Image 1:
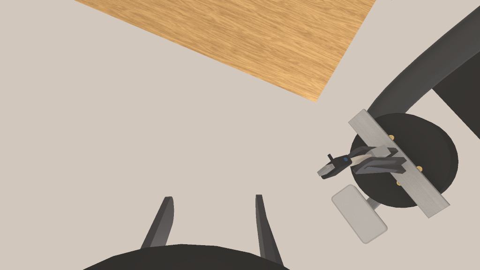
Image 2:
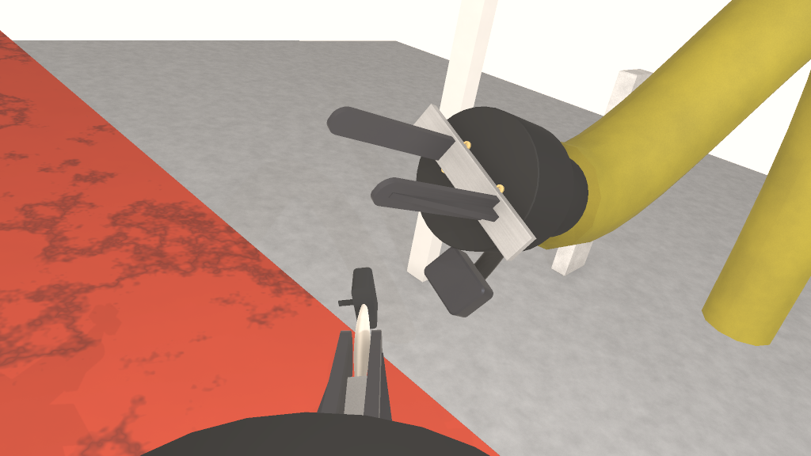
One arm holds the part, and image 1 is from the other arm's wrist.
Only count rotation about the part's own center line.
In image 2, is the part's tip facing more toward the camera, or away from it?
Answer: Away

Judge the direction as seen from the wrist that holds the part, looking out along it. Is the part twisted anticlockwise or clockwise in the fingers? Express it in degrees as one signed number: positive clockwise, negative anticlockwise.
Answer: -5.6
